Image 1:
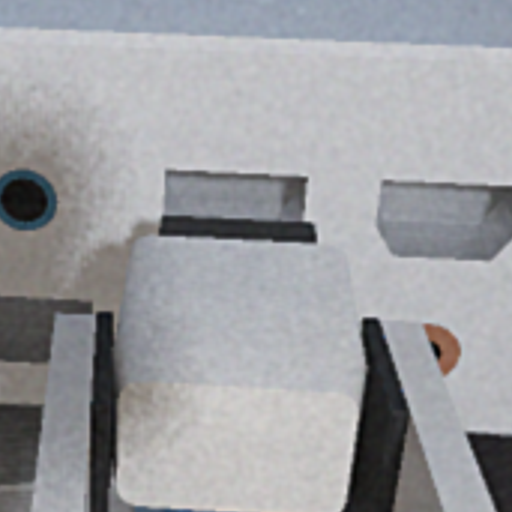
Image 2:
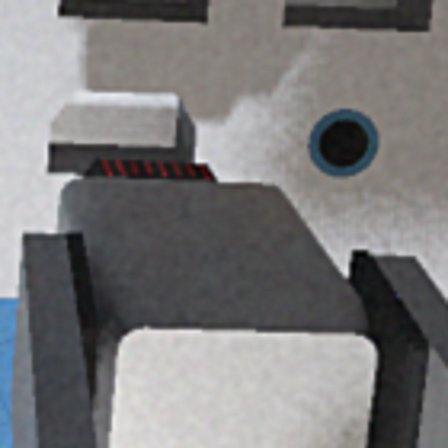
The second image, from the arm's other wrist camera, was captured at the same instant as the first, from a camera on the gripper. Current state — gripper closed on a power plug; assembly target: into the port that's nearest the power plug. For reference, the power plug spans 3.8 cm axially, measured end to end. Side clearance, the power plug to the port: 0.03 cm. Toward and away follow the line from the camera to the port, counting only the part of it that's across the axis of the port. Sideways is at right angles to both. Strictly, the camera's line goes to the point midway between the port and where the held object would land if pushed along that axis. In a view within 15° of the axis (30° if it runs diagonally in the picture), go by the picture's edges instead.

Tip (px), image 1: (235, 257)
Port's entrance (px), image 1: (233, 211)
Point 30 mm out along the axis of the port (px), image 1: (232, 332)
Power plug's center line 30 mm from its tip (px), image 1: (234, 401)
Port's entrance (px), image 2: (123, 135)
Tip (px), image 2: (147, 203)
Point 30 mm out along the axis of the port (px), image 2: (178, 248)
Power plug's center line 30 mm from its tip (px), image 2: (216, 355)
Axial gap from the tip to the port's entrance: 15.9 mm
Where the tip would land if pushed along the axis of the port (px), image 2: (121, 148)
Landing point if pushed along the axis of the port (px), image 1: (235, 199)
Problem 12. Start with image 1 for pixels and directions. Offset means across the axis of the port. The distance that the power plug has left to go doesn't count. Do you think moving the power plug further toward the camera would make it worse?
Yes
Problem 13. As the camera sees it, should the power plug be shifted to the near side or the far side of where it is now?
the far side
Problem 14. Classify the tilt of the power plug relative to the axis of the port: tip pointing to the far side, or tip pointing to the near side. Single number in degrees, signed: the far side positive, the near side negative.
1
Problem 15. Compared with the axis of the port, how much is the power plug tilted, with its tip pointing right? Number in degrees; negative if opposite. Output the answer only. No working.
0
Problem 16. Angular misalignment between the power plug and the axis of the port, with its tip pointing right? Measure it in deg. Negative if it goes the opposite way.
0
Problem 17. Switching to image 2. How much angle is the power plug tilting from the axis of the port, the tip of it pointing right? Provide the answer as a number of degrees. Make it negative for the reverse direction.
0
